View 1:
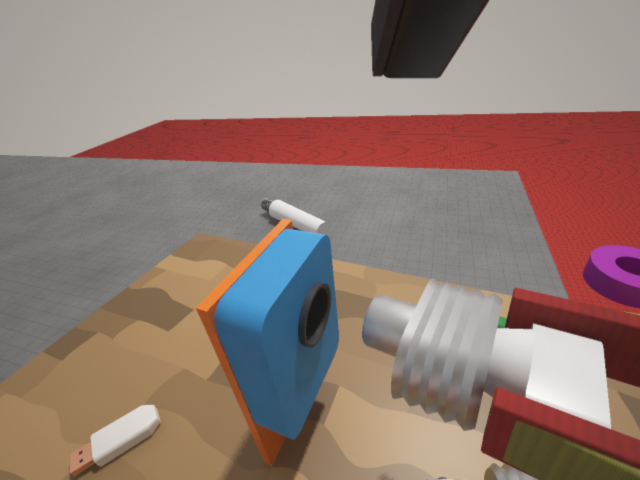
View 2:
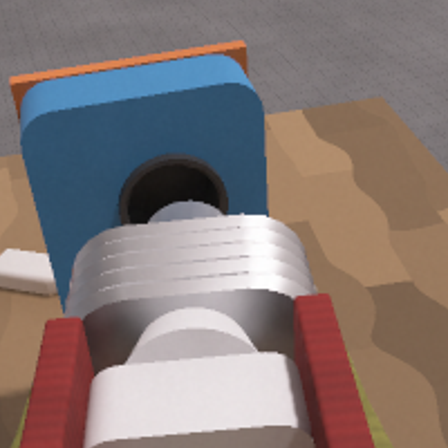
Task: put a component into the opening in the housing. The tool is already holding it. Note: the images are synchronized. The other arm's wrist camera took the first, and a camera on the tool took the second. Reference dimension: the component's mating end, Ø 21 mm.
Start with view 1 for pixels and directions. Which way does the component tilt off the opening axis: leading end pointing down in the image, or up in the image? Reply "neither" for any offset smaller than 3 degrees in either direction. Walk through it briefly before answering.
Leading end at x=373, y=319
50 mm back along its center line: x=516, y=368
If it were straight, that would be at x=515, y=356
The difference has a component of 11.6 px down in the image
At about 3.12 px/mm, that's 11.6 / 3.12 = 3.7 mm
Its rear end leans asin(3.7 / 50) = 4° that way, so its leading end points up in the image
=> Up

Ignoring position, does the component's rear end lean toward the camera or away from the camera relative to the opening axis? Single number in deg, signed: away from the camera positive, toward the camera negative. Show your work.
If it were straight, the component would be seen about 79° from end-on
It's seen about 72° from end-on
Its rear end leans 79 - 72 = 7° toward the camera, so its leading end points away from the camera
=> -7

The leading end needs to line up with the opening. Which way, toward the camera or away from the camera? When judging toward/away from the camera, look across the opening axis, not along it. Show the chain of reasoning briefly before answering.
View 1: leading end at x=373, y=319, opening at x=319, y=315
View 2: leading end at x=188, y=240, opening at x=174, y=209
Let g be the gap along the axis, d the offset away from view 1's camera, and s the offset downward in view 1
s ≈ -3.9 mm
In view 1 it looks 21.4 mm out along the axis: 0.94 g + 0.34 d = 21.4
In view 2 it looks 7.6 mm out along the axis: 0.51 g + 0.73 d + 0.44 s = 7.6
Solving: g = 24.3 mm, d = -4.2 mm
=> Away

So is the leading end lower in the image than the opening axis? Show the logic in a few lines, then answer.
Leading end at x=373, y=319, opening at x=319, y=315
Gap along the axis ≈ 24.4 mm
Pushed straight in, it lands at x=317, y=305
Its miss has a component of 9.1 px up in the image
Scale that way ≈ 2.34 px/mm
Offset = 9.1 / 2.34 = 3.9 mm
=> No
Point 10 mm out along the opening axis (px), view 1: x=340, y=320
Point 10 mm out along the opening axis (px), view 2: x=180, y=229
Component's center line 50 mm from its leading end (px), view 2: x=194, y=380
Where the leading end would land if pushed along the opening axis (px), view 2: x=172, y=189
